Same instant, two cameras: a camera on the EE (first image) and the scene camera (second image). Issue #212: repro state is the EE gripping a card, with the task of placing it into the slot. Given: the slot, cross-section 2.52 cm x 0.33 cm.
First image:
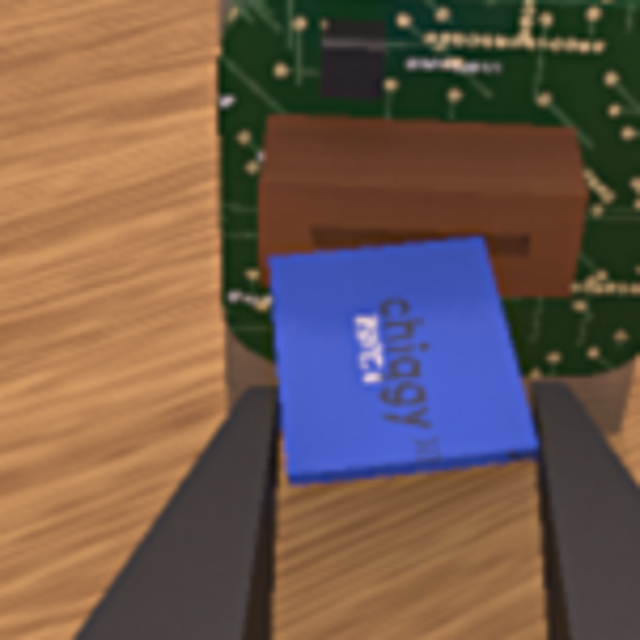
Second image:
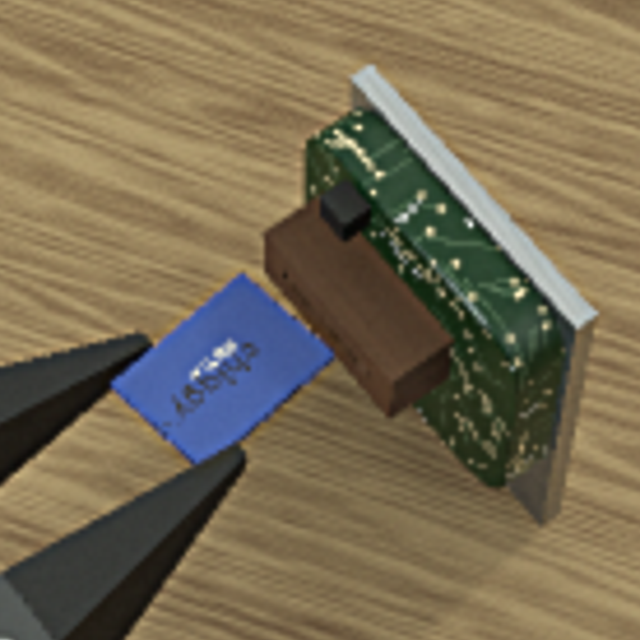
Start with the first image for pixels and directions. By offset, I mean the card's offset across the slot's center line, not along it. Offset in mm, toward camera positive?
2.1 mm

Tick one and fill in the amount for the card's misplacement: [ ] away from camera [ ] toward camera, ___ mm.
Toward camera, 2.1 mm

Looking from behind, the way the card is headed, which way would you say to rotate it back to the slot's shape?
Clockwise.

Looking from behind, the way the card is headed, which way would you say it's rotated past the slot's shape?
Counterclockwise.

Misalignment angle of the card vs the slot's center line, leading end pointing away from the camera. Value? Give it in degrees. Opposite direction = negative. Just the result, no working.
-1

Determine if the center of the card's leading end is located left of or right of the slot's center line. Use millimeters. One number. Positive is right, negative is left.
-5.0

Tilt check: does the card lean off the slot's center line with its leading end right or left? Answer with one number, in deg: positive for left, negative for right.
7

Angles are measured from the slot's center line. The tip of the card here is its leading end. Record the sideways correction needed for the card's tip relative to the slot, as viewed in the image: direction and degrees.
Right, 7°
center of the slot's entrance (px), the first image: (420,242)
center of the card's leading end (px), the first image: (376,253)
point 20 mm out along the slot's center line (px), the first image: (423,362)
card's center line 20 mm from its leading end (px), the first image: (398,379)
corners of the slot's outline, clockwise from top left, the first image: (312,226), (529,235), (526,257), (311,248)
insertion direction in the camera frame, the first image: [-0.01, -0.52, 0.85]
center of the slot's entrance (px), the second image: (326,325)
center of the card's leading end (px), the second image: (288,314)
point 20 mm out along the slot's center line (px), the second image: (236,387)
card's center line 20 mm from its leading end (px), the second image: (207,385)
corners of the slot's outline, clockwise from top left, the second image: (283,271), (369,372), (369,380), (283,280)
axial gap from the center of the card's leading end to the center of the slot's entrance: 4.5 mm
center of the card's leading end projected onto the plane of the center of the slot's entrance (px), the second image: (308,300)
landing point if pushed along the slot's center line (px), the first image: (376,228)
